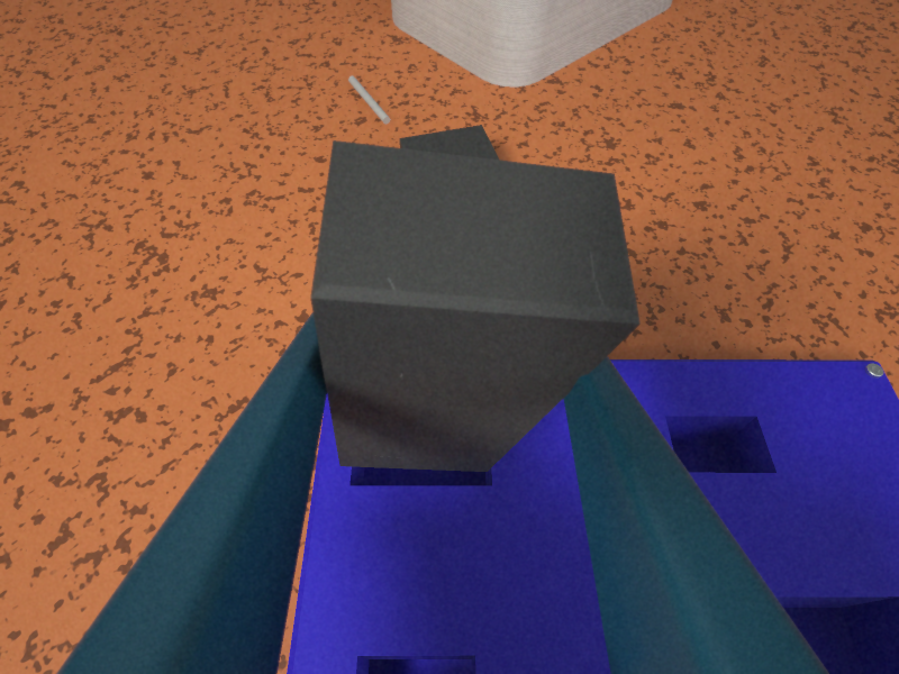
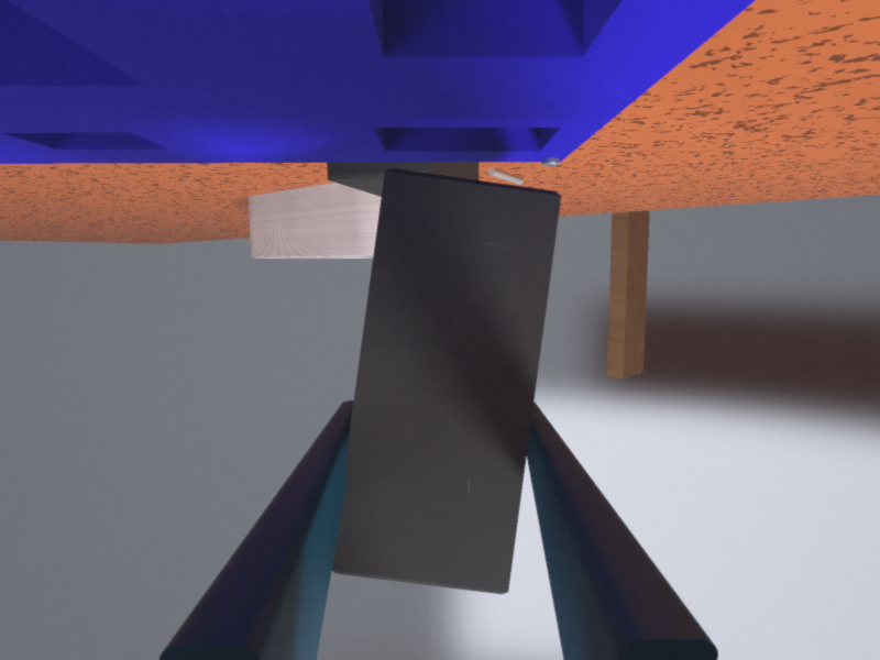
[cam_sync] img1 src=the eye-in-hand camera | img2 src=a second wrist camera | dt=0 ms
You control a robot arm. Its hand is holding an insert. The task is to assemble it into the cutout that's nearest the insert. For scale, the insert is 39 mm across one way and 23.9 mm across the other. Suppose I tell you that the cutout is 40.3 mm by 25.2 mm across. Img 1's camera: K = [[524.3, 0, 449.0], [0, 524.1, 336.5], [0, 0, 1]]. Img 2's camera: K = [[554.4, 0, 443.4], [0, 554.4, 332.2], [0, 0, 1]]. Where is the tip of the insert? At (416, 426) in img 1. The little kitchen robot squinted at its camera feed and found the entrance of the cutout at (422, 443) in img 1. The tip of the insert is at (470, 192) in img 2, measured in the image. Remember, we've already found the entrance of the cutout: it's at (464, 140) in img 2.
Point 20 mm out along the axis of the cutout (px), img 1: (419, 414)
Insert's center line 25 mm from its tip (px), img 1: (425, 396)
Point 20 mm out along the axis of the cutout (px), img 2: (464, 226)
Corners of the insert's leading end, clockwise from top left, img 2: (391, 168), (555, 191), (537, 212), (397, 193)
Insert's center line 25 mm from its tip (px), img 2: (456, 295)
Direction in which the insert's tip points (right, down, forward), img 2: [0.13, -0.99, 0.01]
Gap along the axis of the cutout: 11.9 mm
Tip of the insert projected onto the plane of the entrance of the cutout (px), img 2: (470, 140)
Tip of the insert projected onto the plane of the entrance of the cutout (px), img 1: (417, 442)
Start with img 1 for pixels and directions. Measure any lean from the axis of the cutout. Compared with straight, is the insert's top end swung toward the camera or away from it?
The top end is swung toward the camera.
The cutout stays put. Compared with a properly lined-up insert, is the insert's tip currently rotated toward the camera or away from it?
The tip is rotated 8° away from the camera.
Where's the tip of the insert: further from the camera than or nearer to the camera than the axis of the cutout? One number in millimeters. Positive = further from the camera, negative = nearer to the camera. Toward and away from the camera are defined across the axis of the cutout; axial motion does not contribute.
0.3
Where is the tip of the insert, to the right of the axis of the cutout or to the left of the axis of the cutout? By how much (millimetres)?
Left, 1.3 mm
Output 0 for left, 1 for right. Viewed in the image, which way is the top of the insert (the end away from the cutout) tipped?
1
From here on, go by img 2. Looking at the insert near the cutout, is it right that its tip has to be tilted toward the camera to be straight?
Yes
